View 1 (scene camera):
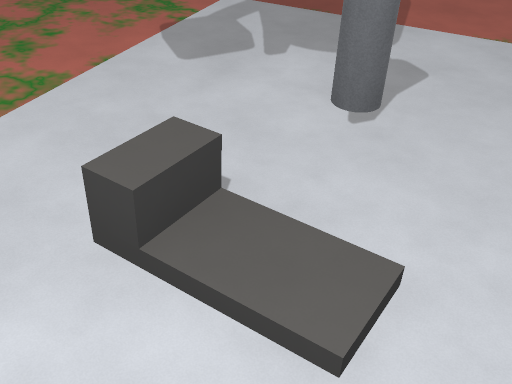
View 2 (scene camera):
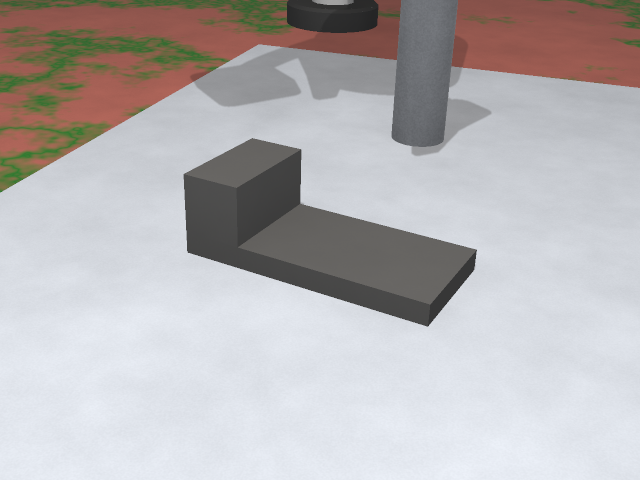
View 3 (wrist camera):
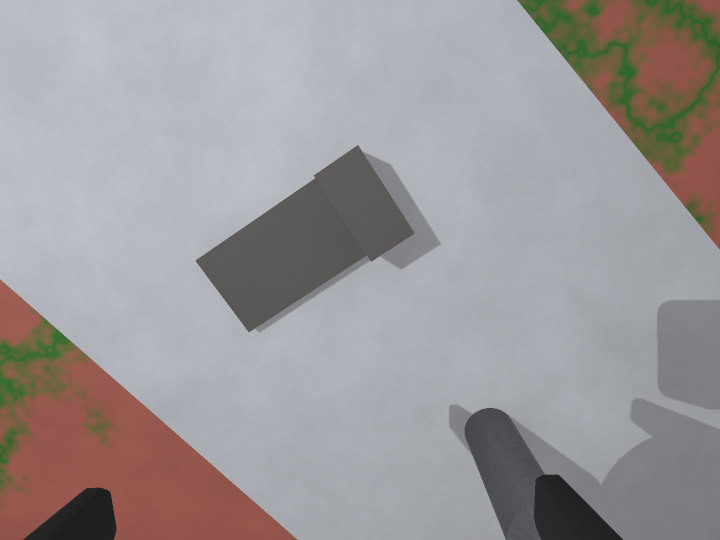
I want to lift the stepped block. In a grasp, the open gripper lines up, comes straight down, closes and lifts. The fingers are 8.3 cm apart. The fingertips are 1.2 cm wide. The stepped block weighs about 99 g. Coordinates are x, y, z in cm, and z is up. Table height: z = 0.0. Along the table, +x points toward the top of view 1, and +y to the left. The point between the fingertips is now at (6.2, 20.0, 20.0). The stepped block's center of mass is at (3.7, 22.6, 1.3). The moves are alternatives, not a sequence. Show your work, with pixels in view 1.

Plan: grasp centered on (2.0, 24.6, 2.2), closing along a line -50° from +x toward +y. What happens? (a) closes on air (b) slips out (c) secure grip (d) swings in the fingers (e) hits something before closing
Open fingertips: (48, 274) and (237, 191)
Their height above the table: 2.2 cm
Way in: clear.
The fingers overlap it by 1.7 cm from their tips.
They meet a corner or a slope.
That's too steep for friction to hold.
Answer: b

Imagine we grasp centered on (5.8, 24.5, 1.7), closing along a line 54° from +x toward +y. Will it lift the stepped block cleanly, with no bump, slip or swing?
Open fingertips: (107, 153) and (243, 220)
Their height above the table: 1.7 cm
Way in: clear.
The fingers overlap it by 2.2 cm from their tips.
Width at the pads: 2.7 cm
Once gripped, the pads press on it head-on.
Weight: about 99 g
Center of mass: (208, 223), 2.9 cm horizontally from the middle of where it's gripped
The pads can hold that.
Answer: Yes

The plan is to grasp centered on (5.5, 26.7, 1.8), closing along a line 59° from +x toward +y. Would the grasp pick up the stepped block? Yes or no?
Open fingertips: (51, 157) and (195, 217)
Their height above the table: 1.8 cm
Way in: clear.
The fingers overlap it by 2.1 cm from their tips.
Width at the pads: 2.7 cm
Once gripped, the pads press on it head-on.
Weight: about 99 g
Center of mass: (208, 223), 2.9 cm horizontally from the middle of where it's gripped
The pads can hold that.
Answer: Yes
